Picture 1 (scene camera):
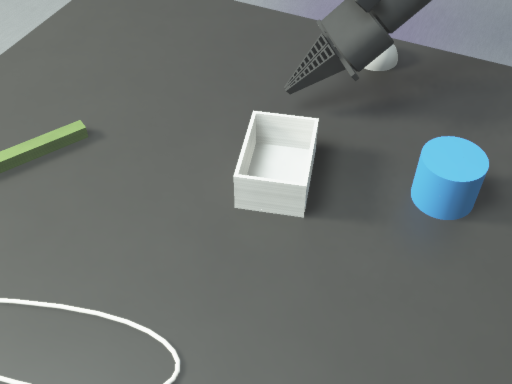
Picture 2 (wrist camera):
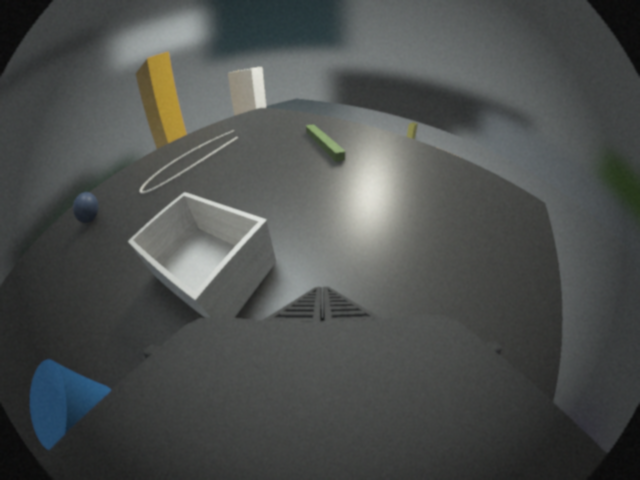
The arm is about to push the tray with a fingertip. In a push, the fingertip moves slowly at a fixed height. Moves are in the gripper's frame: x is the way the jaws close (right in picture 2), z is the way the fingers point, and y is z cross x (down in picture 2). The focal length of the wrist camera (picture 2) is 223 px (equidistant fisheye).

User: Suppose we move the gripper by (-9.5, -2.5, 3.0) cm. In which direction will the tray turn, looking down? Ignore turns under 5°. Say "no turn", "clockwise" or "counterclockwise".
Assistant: no turn

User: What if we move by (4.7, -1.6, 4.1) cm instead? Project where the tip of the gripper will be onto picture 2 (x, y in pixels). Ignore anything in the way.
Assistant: (381, 254)

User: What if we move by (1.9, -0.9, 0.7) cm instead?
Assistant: (351, 275)

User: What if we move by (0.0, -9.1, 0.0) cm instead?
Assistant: (320, 141)

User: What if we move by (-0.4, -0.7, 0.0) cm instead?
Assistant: (315, 282)

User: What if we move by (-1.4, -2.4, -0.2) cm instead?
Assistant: (298, 255)

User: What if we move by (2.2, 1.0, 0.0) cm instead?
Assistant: (357, 306)

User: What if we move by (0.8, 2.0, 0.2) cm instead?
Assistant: (335, 320)
